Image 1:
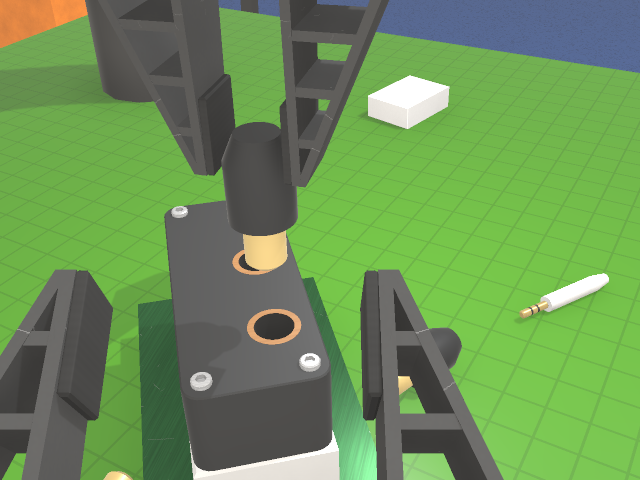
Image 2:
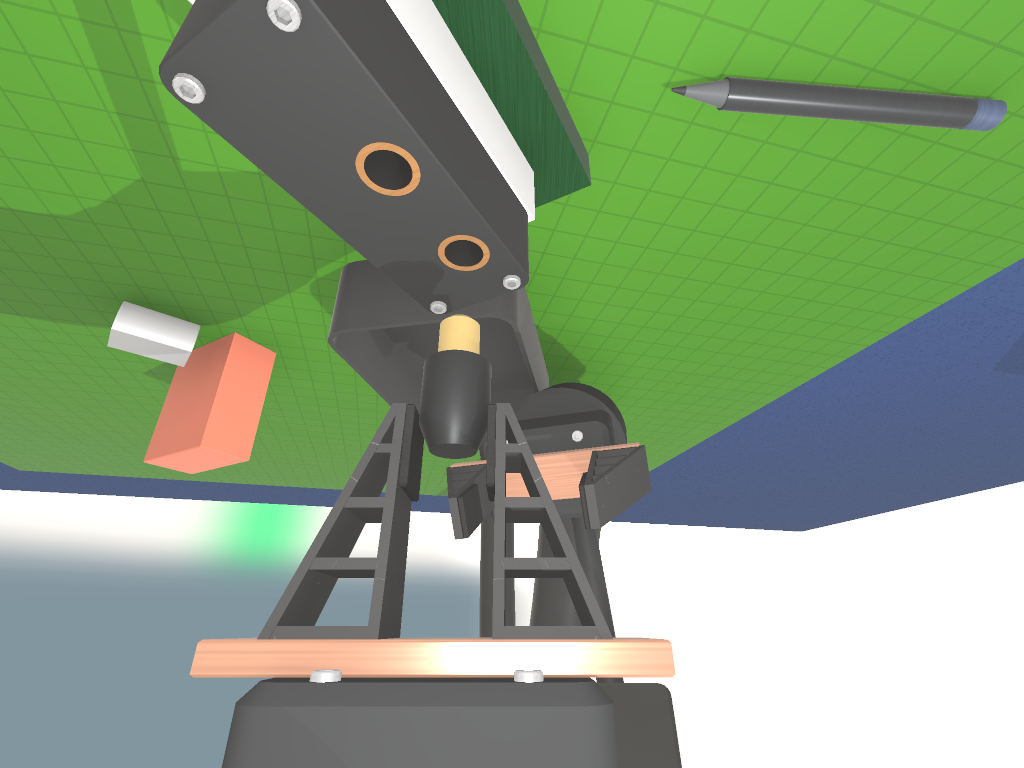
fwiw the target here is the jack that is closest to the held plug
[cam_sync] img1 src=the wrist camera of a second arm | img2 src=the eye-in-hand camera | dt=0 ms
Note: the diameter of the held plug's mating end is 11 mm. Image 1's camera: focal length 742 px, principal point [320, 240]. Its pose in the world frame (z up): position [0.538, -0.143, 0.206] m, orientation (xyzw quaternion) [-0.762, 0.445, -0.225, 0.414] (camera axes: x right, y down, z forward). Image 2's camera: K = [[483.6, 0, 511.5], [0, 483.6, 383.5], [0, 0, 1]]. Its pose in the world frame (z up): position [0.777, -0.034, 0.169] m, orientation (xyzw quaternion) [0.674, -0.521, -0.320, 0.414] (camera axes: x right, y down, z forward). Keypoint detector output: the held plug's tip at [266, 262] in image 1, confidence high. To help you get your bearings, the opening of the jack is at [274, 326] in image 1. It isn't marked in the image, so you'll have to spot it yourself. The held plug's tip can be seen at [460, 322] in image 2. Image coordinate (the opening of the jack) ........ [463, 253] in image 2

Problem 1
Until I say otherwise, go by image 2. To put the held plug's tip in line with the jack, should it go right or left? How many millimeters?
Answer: 0.2 mm left
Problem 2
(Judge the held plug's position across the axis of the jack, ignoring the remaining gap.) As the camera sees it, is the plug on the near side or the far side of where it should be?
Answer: the far side
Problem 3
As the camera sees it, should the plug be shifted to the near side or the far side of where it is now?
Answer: the near side
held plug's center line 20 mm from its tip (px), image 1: [261, 196]
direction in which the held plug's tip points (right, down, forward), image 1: [0.03, 0.83, 0.56]
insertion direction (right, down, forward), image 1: [0.03, 0.83, 0.56]
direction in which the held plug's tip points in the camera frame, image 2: [0.00, -0.89, 0.45]
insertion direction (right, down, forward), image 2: [0.00, -0.89, 0.45]
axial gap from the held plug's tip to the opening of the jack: 23.1 mm
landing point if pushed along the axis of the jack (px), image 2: [464, 257]
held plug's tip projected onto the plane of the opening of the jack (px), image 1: [272, 329]
